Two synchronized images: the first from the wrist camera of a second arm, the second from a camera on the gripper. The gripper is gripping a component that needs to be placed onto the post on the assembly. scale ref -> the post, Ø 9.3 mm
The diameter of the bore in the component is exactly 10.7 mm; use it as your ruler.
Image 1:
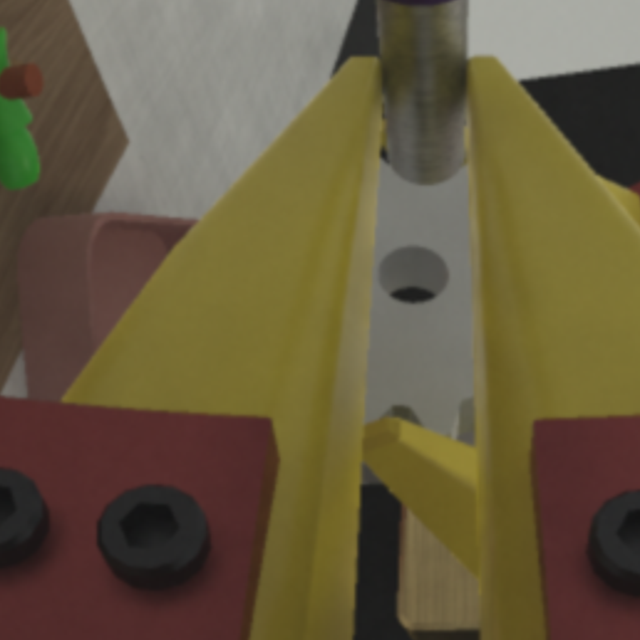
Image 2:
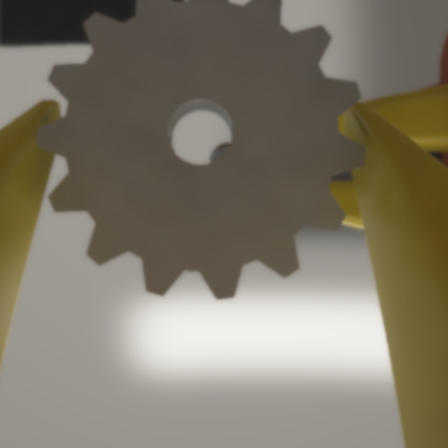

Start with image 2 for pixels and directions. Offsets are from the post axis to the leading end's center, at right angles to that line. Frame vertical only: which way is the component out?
Toward the top
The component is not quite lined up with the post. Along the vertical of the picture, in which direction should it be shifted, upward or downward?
Downward
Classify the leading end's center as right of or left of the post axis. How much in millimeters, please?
2 mm left
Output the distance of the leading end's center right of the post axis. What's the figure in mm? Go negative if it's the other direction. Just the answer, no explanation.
-2
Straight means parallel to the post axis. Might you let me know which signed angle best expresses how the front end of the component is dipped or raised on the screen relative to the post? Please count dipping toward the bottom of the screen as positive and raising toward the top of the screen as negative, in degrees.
+2.1°
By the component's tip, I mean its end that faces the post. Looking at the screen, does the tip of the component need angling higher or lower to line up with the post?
Higher
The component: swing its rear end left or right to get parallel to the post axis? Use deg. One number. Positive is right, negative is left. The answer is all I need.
-6.9
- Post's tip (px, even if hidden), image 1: (426, 158)
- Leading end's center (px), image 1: (413, 274)
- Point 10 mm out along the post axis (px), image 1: (427, 202)
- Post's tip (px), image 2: (228, 161)
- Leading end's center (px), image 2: (201, 139)
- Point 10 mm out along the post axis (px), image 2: (223, 159)
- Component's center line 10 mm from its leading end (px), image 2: (200, 132)
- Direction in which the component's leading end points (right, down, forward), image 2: [0.01, 0.19, 0.98]
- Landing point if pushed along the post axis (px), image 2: (221, 150)
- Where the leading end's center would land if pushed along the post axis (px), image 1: (405, 147)
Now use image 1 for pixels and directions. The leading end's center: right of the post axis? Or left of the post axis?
Left
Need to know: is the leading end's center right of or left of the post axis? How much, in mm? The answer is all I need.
2 mm left
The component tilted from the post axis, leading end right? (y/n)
Yes
